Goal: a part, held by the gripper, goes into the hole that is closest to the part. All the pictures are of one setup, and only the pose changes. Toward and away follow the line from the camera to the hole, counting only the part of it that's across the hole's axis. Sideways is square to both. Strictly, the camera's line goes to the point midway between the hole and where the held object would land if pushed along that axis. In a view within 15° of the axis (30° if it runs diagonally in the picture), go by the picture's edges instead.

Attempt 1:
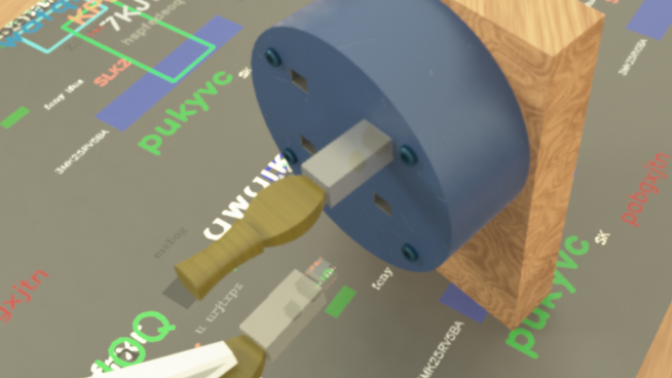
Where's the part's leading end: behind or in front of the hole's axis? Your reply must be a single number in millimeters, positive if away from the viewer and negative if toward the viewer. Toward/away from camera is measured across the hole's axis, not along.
+9.0

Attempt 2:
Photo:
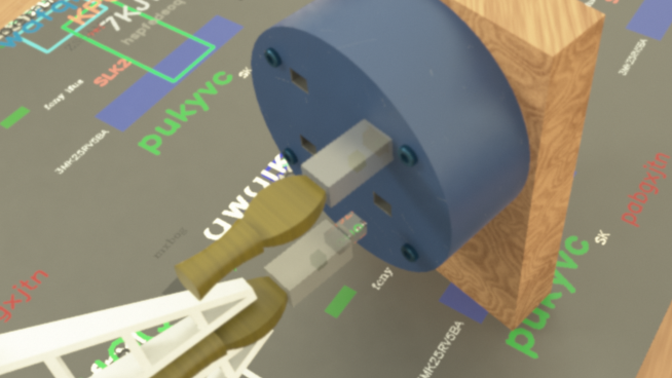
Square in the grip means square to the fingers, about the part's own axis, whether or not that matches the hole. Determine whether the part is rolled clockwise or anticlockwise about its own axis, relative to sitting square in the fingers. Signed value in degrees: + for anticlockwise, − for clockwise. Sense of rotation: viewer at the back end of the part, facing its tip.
-22
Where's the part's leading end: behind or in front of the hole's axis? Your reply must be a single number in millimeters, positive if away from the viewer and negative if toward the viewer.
+0.1
